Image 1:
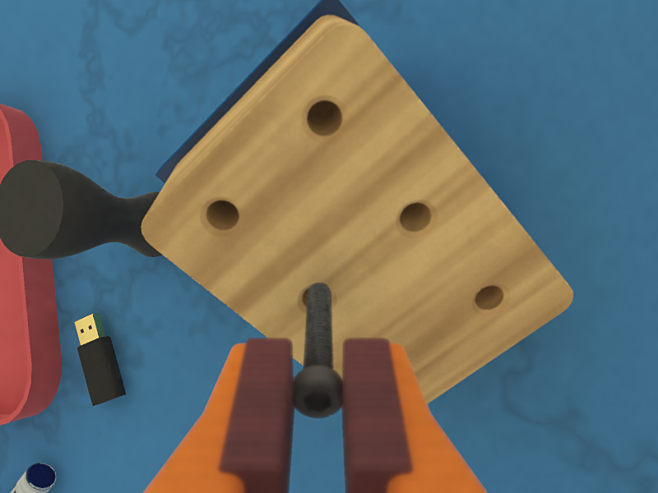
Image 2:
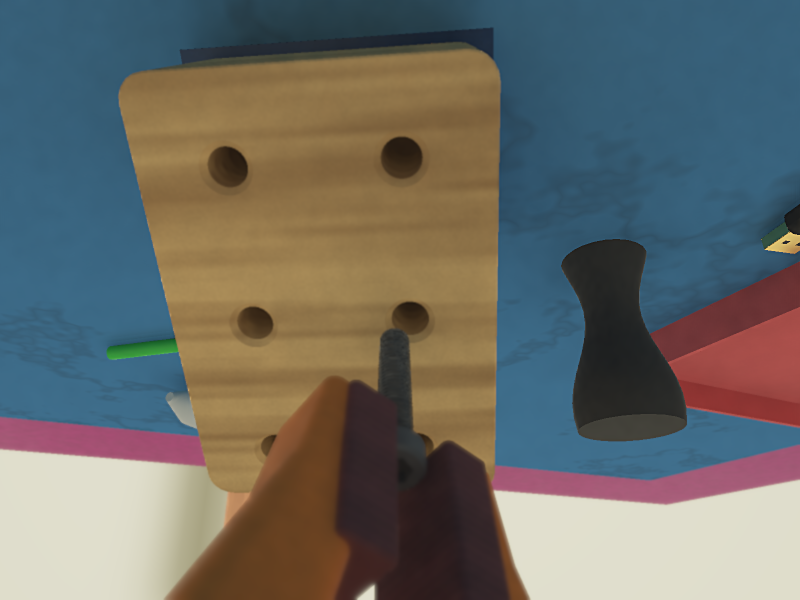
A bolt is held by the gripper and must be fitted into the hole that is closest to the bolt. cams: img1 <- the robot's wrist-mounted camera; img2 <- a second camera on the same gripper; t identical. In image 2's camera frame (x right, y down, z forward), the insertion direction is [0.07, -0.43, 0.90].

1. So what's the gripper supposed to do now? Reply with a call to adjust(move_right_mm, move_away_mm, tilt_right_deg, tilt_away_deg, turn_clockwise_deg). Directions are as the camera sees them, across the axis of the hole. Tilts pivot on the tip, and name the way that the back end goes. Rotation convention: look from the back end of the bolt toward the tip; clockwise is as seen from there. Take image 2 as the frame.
adjust(2.7, -3.2, -3, -2, 0)
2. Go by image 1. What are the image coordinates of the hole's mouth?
(317, 300)
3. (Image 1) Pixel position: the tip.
(319, 292)
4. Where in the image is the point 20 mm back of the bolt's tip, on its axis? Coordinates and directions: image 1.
(318, 342)
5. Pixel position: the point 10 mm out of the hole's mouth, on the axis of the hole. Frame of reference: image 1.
(319, 323)
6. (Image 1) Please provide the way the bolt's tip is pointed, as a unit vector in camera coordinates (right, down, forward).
[0.01, -0.47, 0.88]
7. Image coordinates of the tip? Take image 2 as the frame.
(394, 340)
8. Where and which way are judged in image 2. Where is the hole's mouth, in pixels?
(410, 321)
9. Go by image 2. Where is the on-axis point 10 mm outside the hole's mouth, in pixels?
(408, 344)
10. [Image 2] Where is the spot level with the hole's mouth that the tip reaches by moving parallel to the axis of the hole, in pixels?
(395, 334)
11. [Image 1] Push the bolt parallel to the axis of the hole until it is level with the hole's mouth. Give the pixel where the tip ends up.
(318, 286)
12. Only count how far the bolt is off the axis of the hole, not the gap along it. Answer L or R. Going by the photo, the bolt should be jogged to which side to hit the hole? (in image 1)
L
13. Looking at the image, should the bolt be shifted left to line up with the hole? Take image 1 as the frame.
Yes
